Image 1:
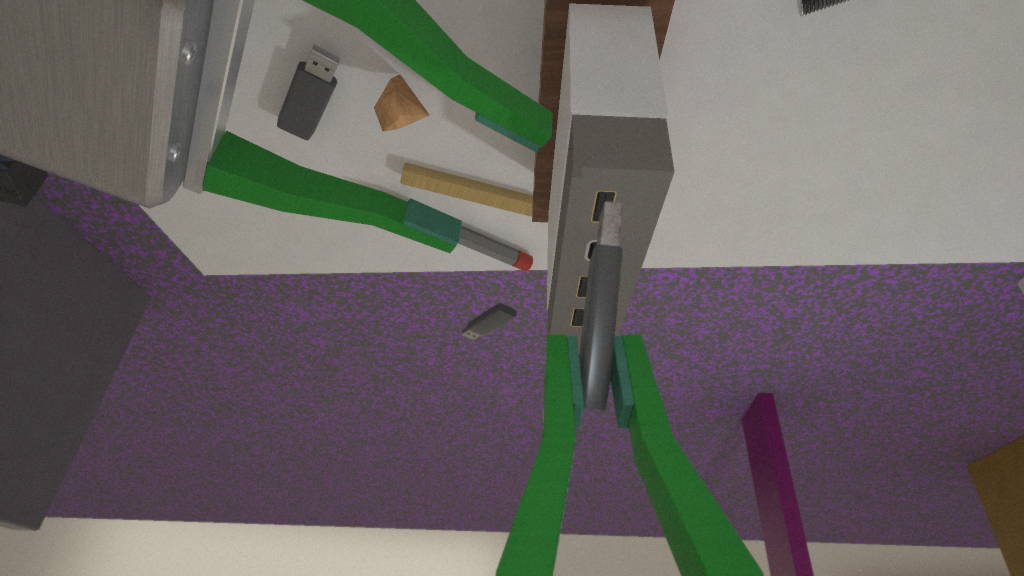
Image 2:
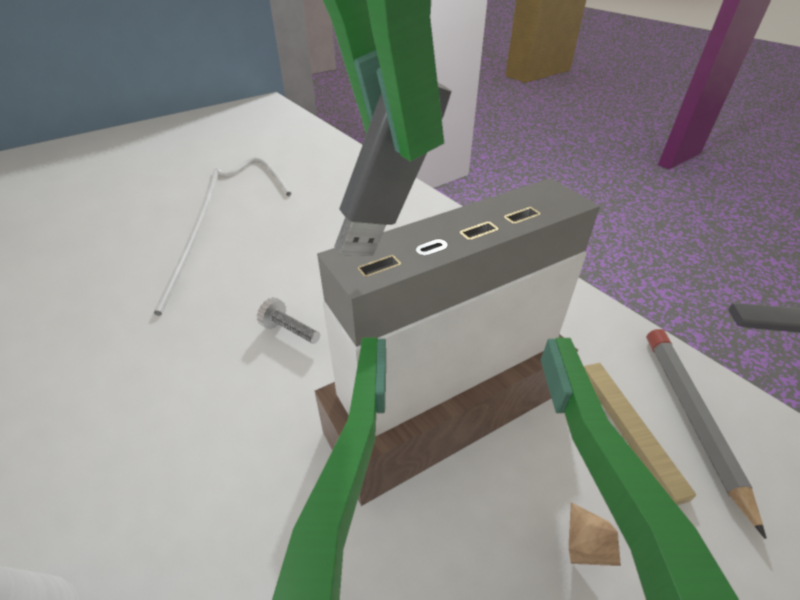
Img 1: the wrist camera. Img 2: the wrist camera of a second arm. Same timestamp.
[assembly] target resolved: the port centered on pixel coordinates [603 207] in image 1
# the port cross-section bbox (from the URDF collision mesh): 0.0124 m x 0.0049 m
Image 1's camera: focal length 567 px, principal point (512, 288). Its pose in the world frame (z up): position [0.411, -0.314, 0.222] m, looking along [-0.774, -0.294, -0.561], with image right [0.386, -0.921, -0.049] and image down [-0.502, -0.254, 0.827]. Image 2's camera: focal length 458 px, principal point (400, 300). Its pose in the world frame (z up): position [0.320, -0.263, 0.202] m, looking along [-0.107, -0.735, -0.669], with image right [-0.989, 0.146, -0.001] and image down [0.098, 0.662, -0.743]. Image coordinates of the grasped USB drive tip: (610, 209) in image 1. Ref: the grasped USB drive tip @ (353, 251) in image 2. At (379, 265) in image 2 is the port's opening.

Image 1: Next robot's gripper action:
Tilt the grasped USB drive's back end 9 degrees to the right and 22 degrees nearer to the camera, pivoting on its leading end. Move the grasped USB drive 2.0 mm to the left and 8.1 mm further from the camera. Then push it straight in.
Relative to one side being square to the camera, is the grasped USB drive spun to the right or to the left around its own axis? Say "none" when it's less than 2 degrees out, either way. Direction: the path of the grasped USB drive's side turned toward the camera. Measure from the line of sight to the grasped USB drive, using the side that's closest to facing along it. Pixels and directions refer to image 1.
Right
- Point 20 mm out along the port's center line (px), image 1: (606, 264)
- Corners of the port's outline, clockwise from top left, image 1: (597, 191), (615, 192), (608, 222), (591, 221)
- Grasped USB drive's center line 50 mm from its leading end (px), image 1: (589, 403)
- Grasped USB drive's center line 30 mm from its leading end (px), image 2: (391, 159)
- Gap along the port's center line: 8.3 mm
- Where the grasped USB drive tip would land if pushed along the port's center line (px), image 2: (355, 273)
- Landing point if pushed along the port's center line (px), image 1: (609, 186)
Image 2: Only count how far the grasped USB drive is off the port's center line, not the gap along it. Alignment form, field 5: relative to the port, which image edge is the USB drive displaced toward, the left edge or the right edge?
Left edge
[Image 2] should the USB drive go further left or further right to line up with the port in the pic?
further right
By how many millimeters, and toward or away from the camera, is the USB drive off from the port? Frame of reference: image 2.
3.2 mm toward the camera.
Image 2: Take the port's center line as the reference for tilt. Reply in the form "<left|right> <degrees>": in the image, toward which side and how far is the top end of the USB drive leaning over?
right 23
